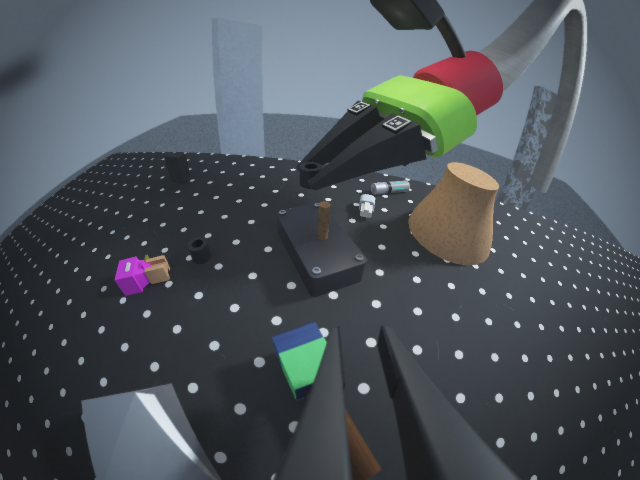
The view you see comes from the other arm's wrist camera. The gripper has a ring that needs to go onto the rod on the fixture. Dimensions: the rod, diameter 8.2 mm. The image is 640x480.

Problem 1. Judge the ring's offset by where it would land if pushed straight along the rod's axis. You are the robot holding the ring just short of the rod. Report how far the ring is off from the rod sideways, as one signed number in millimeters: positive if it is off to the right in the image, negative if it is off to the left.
-11.6 mm
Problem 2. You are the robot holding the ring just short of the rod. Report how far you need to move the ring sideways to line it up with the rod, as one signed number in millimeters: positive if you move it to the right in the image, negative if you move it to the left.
+11.6 mm
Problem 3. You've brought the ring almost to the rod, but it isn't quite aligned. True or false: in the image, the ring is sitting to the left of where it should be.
True
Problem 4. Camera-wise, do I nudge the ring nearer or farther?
nearer
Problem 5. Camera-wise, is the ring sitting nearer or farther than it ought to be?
farther
